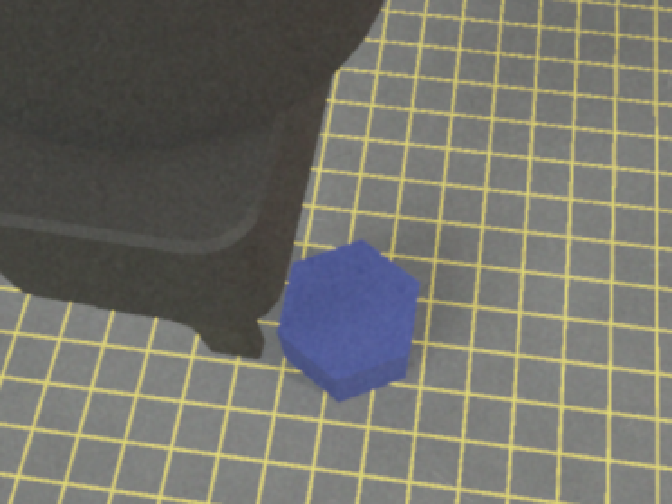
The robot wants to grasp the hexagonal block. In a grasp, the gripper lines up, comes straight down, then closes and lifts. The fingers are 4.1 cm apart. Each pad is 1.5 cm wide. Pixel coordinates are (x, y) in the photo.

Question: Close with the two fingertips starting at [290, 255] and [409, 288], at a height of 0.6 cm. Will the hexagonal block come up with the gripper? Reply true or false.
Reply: false
